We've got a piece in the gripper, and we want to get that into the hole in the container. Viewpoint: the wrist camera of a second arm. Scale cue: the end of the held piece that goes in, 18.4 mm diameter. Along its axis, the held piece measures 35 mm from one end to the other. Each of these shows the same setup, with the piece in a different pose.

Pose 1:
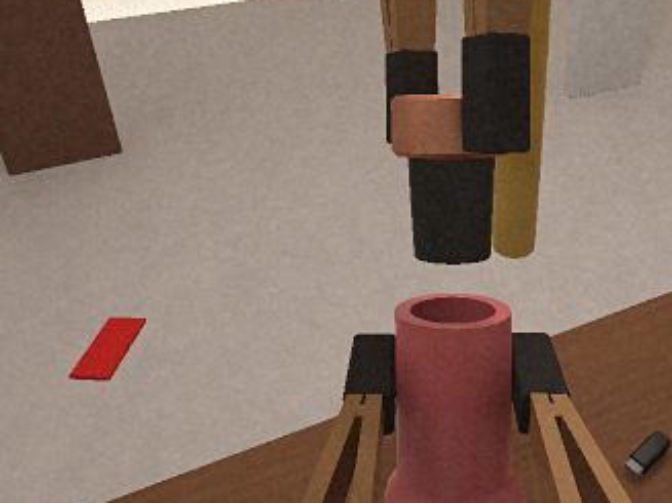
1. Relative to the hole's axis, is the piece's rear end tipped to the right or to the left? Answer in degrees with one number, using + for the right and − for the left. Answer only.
0
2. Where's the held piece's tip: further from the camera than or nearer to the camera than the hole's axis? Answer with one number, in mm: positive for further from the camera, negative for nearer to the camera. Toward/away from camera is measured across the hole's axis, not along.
0.0
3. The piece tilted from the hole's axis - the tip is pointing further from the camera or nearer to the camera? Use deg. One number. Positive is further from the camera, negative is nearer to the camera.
0
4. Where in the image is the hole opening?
[452, 309]

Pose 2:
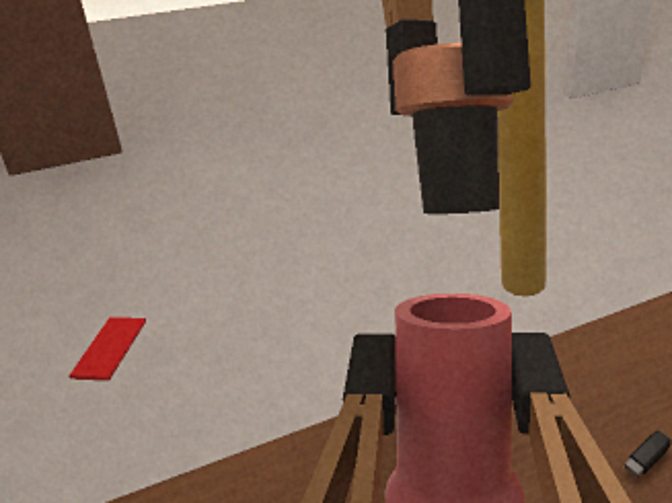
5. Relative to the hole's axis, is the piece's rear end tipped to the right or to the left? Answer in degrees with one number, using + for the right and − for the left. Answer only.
-3
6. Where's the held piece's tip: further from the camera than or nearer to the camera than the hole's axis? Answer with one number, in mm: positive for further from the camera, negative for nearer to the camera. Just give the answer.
1.2
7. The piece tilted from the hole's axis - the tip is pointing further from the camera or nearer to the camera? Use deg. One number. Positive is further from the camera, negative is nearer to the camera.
-5
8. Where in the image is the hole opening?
[452, 309]
